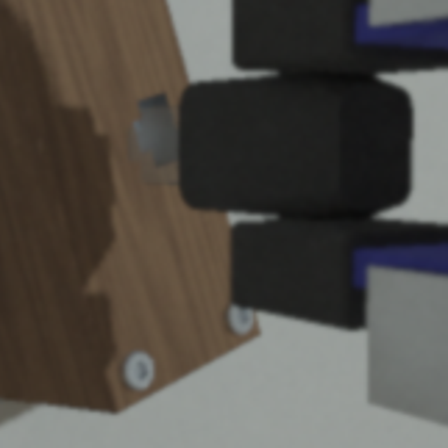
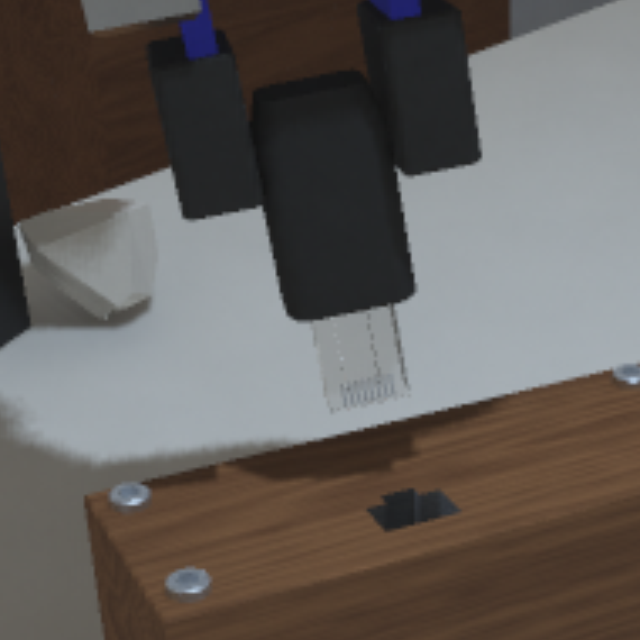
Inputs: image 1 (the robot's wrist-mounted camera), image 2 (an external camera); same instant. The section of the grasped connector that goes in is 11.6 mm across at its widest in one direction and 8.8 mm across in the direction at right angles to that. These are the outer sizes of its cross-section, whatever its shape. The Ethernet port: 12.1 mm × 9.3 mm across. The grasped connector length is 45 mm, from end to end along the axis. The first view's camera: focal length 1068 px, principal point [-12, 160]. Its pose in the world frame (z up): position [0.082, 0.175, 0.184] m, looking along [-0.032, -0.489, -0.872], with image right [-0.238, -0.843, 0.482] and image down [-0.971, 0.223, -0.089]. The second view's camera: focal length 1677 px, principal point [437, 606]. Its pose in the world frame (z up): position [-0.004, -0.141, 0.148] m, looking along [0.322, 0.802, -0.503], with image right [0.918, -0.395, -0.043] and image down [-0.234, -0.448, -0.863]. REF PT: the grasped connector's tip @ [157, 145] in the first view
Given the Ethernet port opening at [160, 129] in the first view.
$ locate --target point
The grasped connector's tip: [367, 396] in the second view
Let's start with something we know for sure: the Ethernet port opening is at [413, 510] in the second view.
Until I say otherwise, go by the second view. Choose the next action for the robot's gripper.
Swing the grasped connector's tail end 8 deg right and 7 deg toward the camera, pivoting on its leading end. Roll it 16 deg counterclockwise, as seen from its tail end. Move the grasped connector 6 mm right and 12 mm toward the camera. Then guide it straight in.
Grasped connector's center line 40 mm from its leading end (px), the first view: [348, 146]
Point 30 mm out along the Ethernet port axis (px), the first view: [299, 102]
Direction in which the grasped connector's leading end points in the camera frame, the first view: [-0.44, -0.02, 0.90]
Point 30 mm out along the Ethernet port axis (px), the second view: [410, 318]
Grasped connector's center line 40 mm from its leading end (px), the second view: [315, 120]
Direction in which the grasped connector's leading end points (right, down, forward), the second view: [0.15, 0.87, 0.47]
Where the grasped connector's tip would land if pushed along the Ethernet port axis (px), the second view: [369, 470]
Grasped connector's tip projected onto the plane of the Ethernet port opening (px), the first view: [106, 154]
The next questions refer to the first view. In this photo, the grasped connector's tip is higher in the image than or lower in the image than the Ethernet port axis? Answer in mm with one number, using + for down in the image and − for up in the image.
2
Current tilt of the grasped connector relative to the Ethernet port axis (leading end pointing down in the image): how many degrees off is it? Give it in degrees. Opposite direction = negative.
-6
